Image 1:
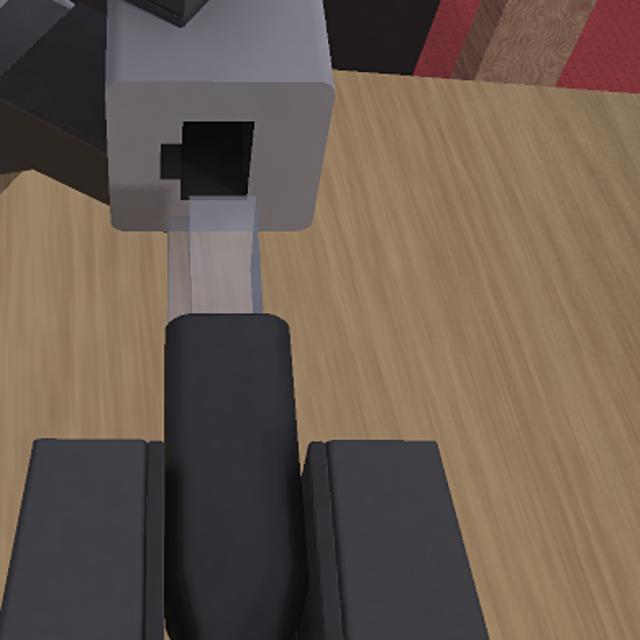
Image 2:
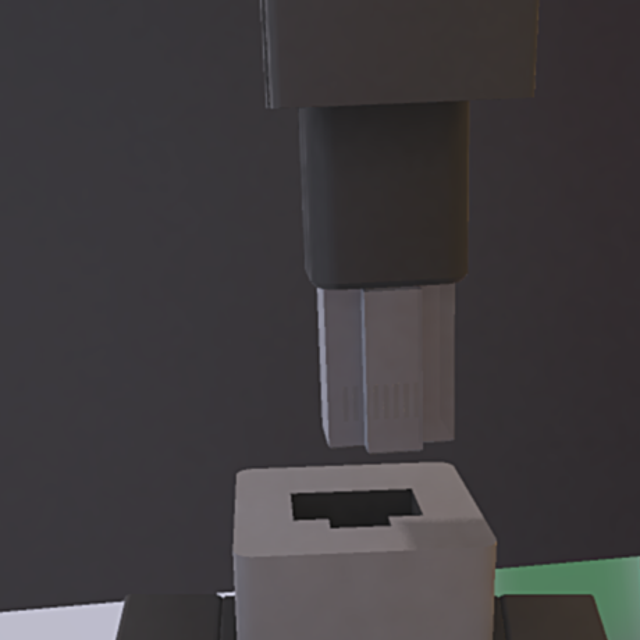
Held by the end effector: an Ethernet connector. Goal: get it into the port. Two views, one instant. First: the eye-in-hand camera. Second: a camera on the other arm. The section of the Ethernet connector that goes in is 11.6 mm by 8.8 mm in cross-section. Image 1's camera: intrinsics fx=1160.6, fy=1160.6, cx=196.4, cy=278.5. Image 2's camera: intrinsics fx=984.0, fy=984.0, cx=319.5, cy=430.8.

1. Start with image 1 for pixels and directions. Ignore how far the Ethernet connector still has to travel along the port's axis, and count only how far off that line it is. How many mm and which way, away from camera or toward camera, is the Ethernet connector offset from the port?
3.1 mm away from the camera.
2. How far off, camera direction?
3.1 mm too far from the camera.
